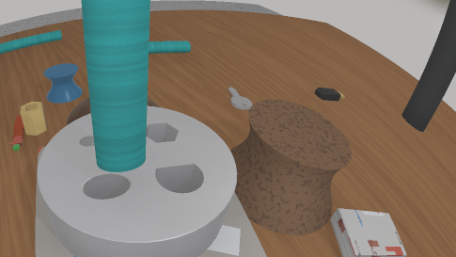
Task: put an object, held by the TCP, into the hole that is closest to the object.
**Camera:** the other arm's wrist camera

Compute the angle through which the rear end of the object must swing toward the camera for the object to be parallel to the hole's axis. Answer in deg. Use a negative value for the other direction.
+1
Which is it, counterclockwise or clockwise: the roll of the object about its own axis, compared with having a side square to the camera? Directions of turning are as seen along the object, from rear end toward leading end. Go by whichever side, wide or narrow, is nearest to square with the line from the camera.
Counterclockwise
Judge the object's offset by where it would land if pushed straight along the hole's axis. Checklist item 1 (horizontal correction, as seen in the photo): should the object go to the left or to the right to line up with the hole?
Left
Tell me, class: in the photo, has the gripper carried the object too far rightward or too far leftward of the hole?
It has carried it too far rightward.
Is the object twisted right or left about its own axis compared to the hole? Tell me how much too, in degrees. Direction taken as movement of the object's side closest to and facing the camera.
Right, 1 deg
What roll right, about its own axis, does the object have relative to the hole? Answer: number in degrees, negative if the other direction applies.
+1
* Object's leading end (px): (121, 160)
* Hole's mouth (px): (106, 185)
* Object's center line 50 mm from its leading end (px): (117, 49)
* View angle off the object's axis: 50 deg
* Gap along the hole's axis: 15 mm
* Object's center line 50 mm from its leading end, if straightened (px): (117, 50)
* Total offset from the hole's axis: 7 mm
